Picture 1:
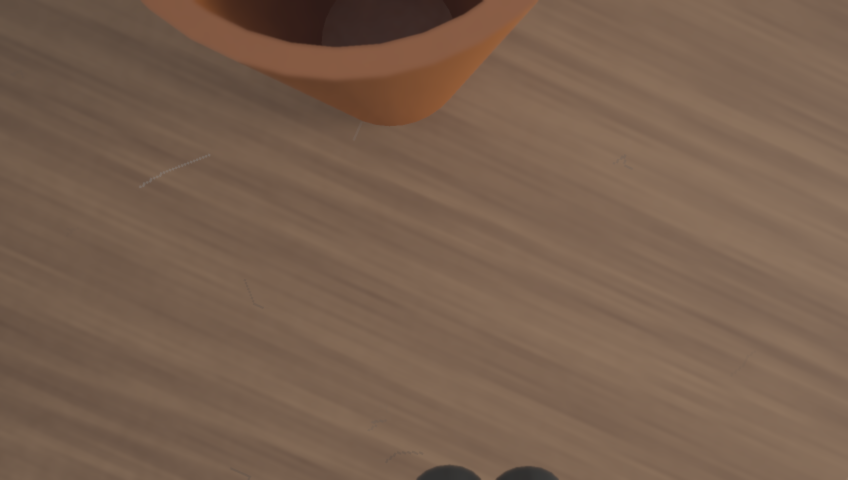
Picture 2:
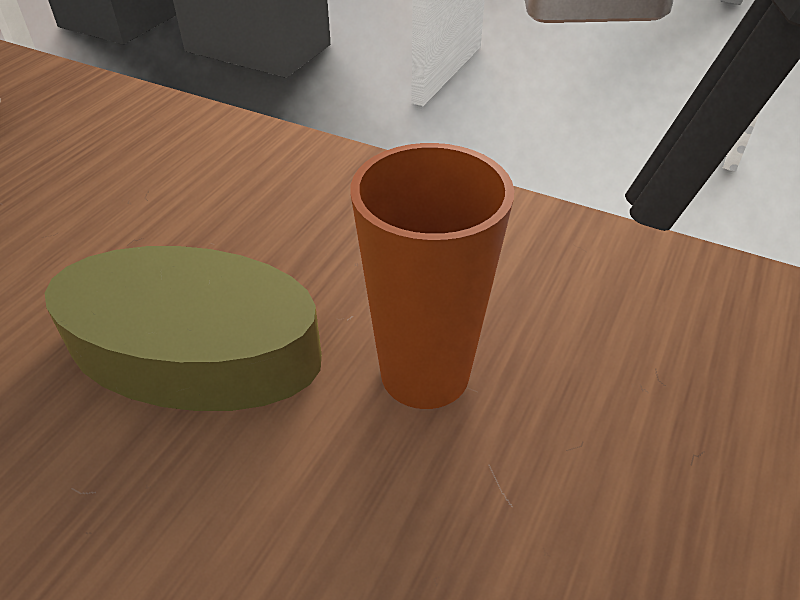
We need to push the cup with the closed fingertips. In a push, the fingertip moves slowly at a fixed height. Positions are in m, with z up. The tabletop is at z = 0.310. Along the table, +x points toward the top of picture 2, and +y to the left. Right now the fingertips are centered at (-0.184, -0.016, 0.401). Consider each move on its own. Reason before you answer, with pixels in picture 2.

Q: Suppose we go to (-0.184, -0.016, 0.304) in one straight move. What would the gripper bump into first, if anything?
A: Path of the gripper's tip: (646, 211) to (600, 360)
Height above the table: 0.091 m to -0.006 m
After 0.075 m, the body of the gripper hits the cup at (504, 214).
Answer: The cup

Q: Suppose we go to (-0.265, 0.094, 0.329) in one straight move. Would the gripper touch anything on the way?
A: Path of the gripper's tip: (646, 211) to (389, 472)
Height above the table: 0.091 m to 0.019 m
Nothing is in the way.
Answer: No

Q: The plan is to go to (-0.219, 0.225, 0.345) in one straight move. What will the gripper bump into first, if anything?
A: Path of the gripper's tip: (646, 211) to (95, 363)
Height above the table: 0.091 m to 0.035 m
After 0.057 m, a finger hits the cup at (498, 252).
Answer: The cup
